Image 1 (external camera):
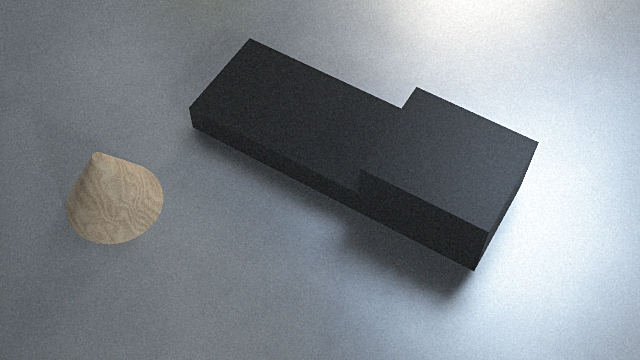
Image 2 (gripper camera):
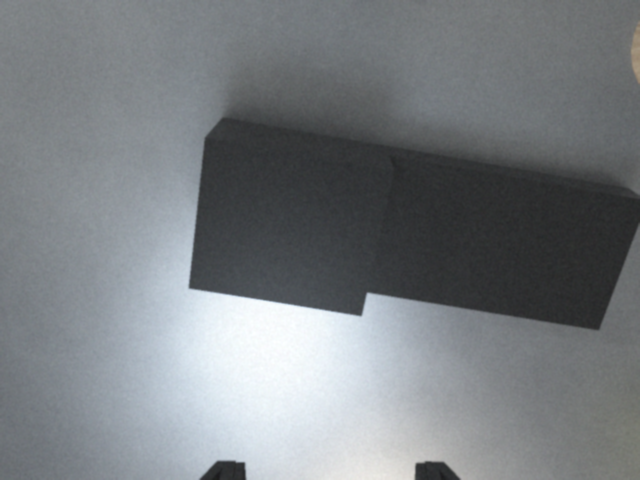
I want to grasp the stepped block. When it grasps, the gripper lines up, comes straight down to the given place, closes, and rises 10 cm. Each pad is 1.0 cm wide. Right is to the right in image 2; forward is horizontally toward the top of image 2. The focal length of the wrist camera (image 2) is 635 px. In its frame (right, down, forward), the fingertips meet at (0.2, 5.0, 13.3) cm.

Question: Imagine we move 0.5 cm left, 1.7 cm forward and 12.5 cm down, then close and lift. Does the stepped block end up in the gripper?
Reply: No.

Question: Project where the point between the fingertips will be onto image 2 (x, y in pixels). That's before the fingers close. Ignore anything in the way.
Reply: (317, 212)
